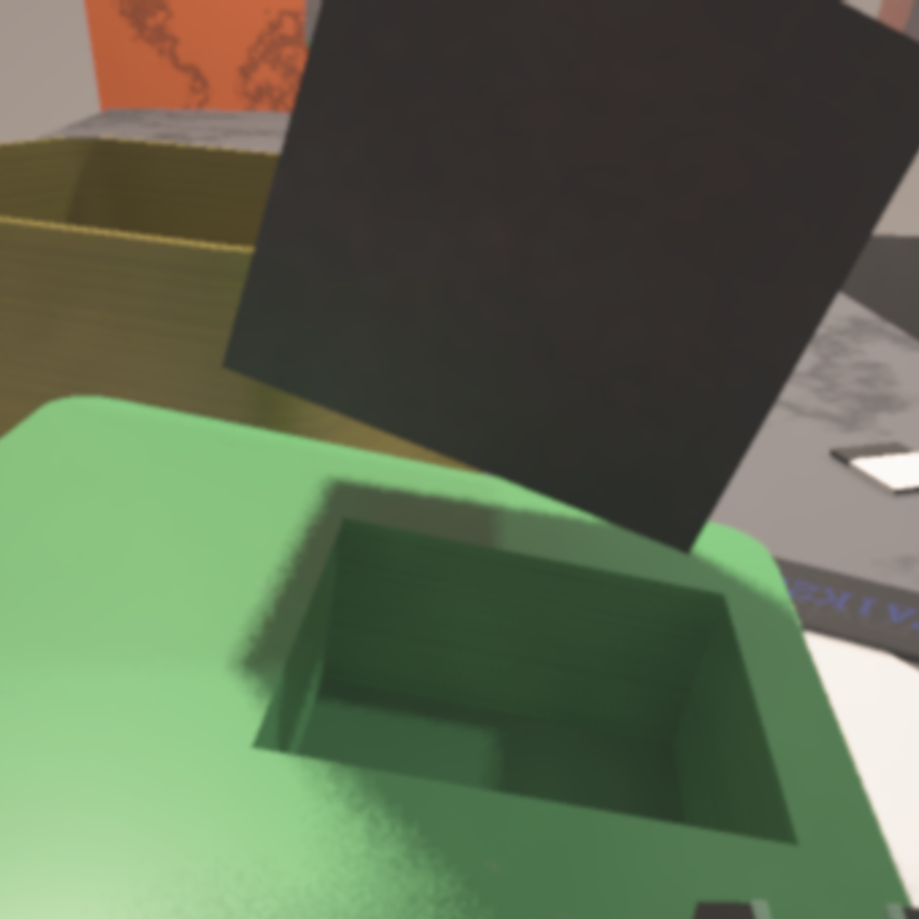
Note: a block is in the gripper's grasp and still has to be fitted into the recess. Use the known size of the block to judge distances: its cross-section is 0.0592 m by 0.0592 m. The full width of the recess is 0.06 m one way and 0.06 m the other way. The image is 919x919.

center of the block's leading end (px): [481, 382]
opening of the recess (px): [534, 655]
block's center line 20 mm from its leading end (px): [537, 245]
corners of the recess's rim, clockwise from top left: [343, 517], [724, 594], [799, 846], [250, 747]
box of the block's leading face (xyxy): [221, 246, 688, 555]
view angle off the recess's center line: 60°
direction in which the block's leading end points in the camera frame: [-0.39, 0.77, 0.51]
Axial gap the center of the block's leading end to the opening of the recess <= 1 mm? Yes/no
no
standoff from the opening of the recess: 25.1 mm
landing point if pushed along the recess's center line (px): [451, 541]
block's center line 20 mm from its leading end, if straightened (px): [510, 235]
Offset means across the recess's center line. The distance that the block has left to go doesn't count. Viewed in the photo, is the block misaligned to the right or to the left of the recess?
Left
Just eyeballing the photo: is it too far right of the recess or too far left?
It's too far left.
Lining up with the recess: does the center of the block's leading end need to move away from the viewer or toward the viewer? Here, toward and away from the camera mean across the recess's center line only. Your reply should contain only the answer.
toward
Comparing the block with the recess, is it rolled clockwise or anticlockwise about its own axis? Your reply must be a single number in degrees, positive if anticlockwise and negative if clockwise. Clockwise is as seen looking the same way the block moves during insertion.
0
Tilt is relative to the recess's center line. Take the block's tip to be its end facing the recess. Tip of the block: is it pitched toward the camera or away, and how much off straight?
Away, 2°
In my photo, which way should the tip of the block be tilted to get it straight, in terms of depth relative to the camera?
Toward the camera
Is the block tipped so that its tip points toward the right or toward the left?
Its tip points toward the left.
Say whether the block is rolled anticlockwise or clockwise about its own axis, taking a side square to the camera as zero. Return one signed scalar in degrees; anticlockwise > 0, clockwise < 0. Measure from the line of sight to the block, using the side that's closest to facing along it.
4
